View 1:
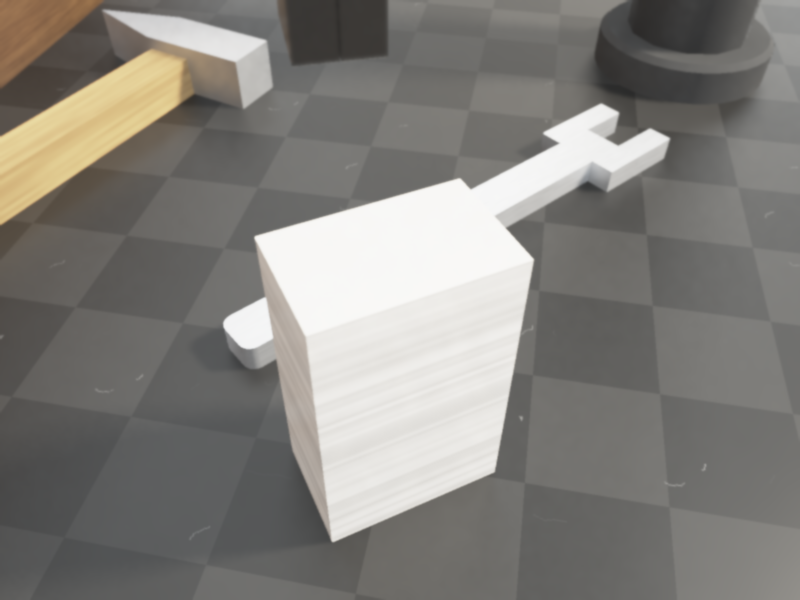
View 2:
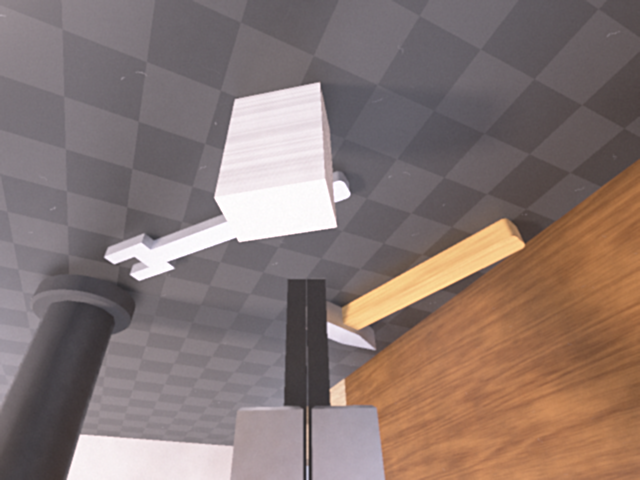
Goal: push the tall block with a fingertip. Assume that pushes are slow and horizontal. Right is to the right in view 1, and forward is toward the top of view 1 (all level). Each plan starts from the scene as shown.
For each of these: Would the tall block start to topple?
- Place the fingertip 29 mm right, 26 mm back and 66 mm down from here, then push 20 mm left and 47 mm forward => Yes
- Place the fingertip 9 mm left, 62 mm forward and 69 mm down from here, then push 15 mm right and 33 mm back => Yes
